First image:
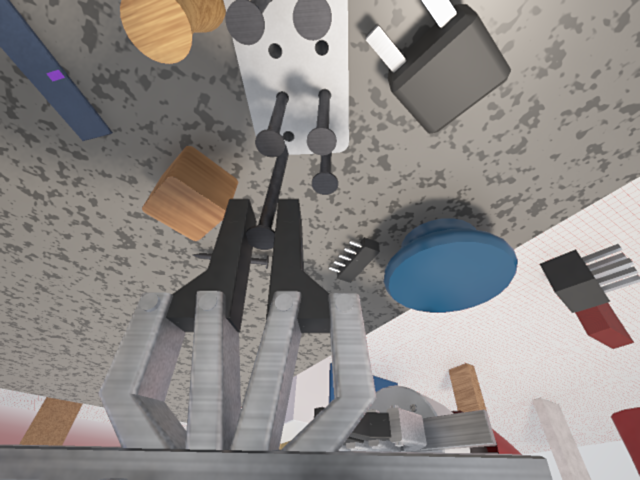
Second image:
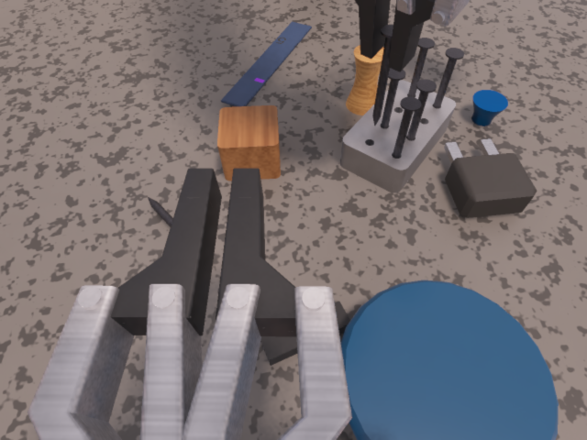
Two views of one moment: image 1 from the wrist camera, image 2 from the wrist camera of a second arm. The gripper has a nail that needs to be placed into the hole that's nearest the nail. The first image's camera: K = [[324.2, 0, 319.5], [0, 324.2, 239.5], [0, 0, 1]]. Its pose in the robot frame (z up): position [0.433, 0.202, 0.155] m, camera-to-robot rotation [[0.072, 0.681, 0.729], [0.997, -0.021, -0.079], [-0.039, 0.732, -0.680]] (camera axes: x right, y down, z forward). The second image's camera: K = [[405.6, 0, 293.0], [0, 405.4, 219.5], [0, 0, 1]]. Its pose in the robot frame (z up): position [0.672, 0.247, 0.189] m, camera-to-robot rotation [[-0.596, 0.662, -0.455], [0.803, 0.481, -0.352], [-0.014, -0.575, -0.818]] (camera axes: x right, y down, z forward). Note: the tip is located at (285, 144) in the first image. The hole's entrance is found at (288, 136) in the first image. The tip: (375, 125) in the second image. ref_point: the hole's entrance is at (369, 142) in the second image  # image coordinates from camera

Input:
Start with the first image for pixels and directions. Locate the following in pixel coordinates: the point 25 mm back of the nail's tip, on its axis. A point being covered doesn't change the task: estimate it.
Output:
(276, 179)

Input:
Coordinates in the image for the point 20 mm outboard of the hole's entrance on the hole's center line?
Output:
(283, 161)

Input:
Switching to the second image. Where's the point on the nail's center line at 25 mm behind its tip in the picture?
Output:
(381, 87)

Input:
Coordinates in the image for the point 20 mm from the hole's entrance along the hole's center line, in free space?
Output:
(374, 115)

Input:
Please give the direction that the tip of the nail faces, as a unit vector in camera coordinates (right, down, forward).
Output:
[0.02, 0.59, 0.81]

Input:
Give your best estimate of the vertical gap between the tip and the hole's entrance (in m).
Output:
0.0113

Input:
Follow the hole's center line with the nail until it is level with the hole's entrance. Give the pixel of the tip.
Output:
(372, 140)

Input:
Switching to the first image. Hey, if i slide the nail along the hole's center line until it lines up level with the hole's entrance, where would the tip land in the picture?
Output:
(288, 131)

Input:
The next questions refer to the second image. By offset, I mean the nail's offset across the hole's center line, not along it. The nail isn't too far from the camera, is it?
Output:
Yes, it is.

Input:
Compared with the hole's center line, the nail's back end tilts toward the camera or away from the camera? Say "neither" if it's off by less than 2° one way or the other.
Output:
neither

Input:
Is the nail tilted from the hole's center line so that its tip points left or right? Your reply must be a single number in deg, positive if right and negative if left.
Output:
+1
